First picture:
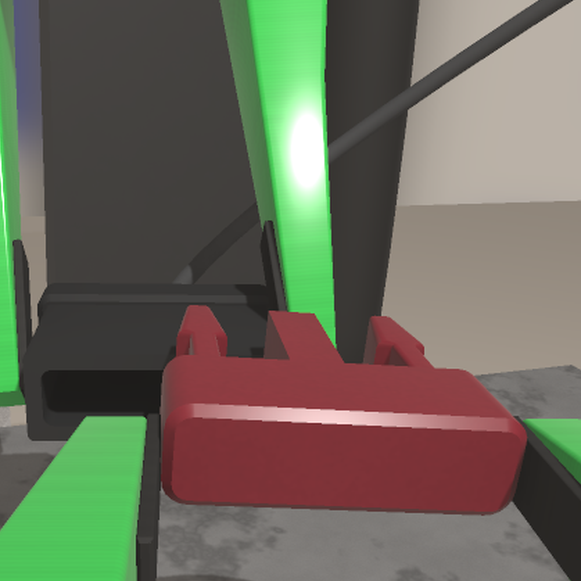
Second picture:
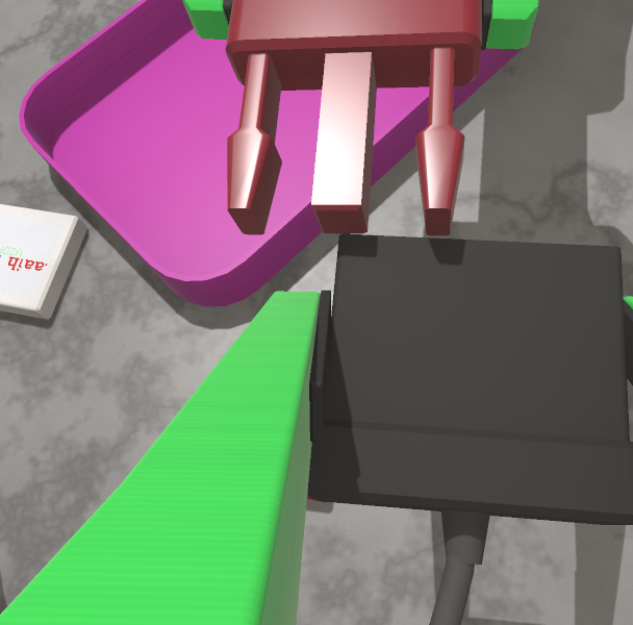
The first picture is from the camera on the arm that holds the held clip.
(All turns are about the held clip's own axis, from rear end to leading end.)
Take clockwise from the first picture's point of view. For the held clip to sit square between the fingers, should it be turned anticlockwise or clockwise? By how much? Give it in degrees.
anticlockwise, 3 degrees
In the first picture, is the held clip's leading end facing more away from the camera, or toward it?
away
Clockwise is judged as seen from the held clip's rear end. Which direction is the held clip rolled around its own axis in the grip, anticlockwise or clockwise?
clockwise
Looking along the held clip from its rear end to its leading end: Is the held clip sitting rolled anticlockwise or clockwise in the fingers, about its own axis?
clockwise
